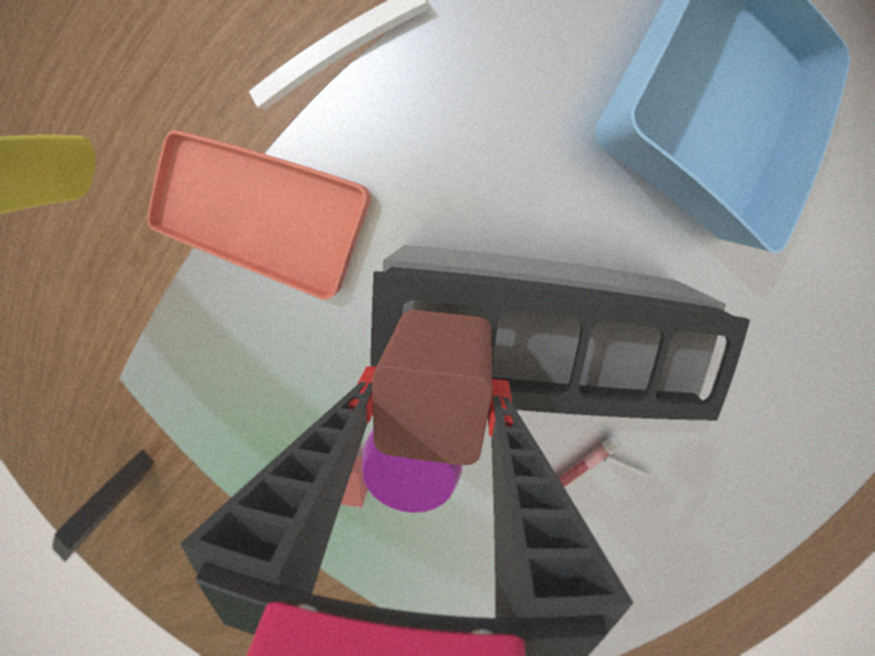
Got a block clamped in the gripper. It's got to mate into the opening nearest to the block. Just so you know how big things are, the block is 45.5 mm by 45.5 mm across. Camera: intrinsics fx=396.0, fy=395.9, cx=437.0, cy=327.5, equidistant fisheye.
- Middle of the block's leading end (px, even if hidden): [442, 353]
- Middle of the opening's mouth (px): [442, 345]
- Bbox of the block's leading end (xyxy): [399, 309, 491, 394]
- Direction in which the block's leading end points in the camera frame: [0.11, -0.42, 0.90]
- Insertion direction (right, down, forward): [0.08, -0.31, 0.95]
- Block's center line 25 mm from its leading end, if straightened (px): [439, 374]
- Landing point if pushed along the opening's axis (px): [444, 346]
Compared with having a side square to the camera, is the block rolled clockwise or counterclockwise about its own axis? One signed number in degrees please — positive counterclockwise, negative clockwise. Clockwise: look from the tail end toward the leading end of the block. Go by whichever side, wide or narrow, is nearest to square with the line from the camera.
6
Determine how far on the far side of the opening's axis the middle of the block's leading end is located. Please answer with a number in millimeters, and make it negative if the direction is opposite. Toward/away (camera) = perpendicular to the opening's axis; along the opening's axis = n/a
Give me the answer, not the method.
1
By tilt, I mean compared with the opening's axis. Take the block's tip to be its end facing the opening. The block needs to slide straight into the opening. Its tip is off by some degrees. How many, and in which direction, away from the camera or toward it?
7 degrees, toward the camera.
